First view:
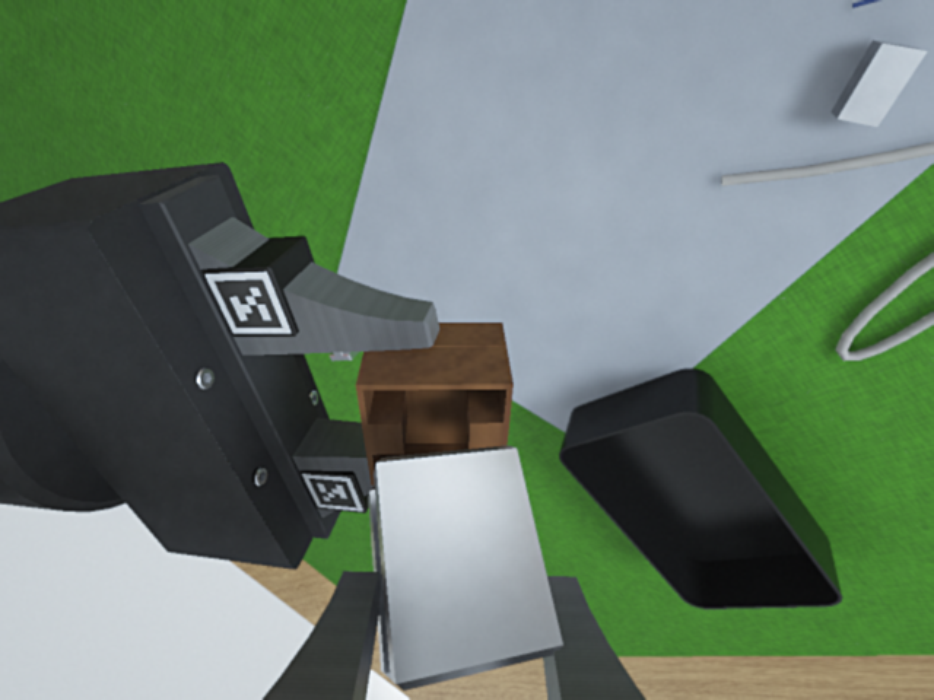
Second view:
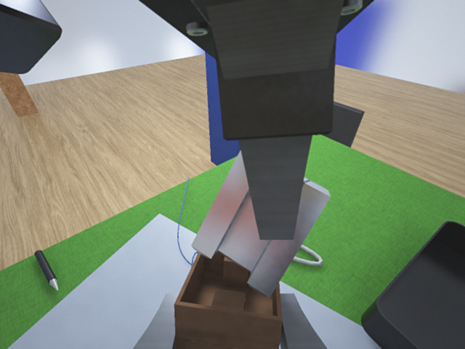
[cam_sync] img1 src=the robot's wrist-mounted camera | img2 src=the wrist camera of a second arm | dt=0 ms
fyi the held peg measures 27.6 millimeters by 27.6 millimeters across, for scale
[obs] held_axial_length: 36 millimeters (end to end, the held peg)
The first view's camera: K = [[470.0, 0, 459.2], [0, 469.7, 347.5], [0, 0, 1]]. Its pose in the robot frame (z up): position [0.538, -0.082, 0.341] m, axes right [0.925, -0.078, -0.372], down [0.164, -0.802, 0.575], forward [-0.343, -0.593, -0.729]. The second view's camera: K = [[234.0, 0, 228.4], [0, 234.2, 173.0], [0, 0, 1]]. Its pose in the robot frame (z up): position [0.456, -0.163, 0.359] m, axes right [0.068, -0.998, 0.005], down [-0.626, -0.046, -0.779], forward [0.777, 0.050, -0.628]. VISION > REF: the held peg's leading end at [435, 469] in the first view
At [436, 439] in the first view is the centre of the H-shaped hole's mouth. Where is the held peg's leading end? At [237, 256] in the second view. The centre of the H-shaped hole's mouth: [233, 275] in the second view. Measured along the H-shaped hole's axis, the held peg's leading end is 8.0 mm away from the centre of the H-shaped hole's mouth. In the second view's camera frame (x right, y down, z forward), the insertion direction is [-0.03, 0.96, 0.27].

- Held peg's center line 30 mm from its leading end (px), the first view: [459, 629]
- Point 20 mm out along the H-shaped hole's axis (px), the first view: [434, 516]
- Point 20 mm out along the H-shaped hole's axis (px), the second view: [235, 225]
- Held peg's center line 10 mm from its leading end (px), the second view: [250, 232]
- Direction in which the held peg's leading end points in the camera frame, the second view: [-0.46, 0.88, 0.15]
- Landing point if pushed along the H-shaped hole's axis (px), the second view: [236, 275]
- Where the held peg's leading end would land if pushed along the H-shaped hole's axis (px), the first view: [436, 442]
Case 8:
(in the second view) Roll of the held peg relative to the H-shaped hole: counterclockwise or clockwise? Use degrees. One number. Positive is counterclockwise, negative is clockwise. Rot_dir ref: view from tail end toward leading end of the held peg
-10
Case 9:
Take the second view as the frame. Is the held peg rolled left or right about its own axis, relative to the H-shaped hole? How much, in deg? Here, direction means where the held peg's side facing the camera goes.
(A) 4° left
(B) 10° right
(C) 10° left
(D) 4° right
C
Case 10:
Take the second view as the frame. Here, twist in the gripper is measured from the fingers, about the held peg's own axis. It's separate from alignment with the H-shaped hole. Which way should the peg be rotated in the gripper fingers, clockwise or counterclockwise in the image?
Counterclockwise
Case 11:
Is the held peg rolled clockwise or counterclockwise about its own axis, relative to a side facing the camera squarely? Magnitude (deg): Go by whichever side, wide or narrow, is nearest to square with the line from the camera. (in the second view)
Clockwise, 1°
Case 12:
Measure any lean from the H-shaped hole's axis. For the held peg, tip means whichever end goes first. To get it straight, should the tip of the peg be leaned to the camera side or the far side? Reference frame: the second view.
Lean it 7° to the far side.
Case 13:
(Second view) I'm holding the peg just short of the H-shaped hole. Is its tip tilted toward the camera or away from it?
Toward the camera.
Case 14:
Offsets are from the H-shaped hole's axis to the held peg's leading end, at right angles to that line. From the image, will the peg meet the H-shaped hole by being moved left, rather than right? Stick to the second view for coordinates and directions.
Yes
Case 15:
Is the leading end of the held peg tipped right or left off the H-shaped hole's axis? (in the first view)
Left
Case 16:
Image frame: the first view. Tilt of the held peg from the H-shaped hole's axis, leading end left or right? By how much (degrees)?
Left, 10°
